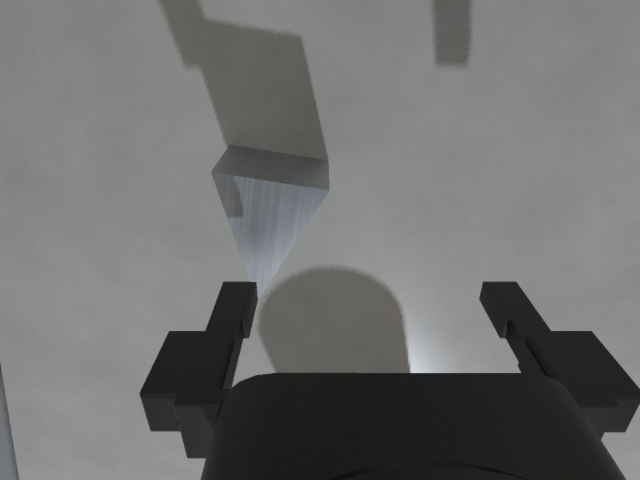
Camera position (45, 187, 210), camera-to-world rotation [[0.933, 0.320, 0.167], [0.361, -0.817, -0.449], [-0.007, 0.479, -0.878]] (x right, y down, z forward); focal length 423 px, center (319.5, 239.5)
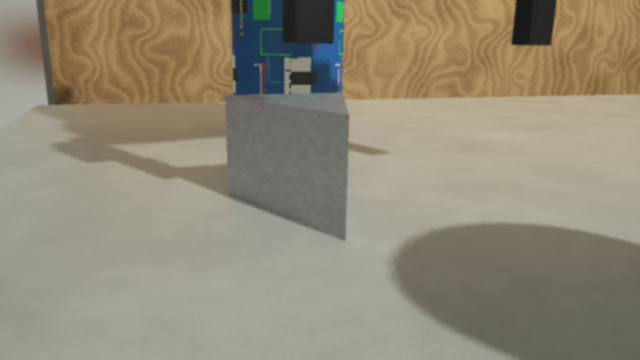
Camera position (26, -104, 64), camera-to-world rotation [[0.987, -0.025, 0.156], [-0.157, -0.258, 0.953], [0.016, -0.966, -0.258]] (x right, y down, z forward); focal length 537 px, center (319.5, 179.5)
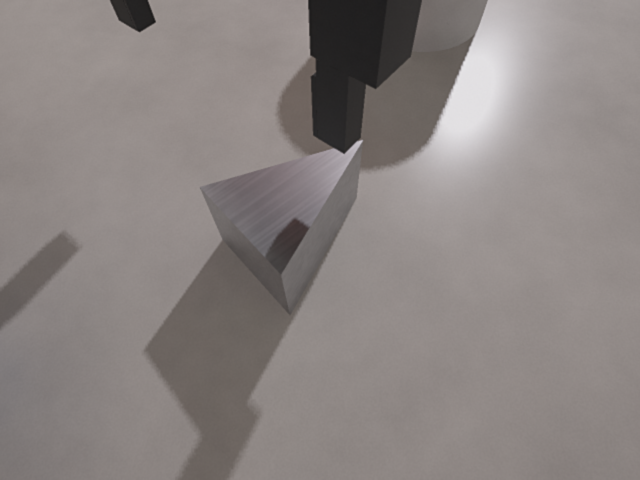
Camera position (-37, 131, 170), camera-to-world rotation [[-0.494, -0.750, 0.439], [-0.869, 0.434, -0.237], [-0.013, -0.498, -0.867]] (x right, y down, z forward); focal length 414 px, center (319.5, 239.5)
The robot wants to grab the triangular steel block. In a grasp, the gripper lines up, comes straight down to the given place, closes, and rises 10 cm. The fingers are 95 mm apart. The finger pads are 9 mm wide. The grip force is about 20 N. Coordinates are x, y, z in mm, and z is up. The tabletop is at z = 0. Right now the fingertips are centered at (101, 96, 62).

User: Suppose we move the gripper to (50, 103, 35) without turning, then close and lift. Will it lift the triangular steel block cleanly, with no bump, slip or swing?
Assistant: Yes
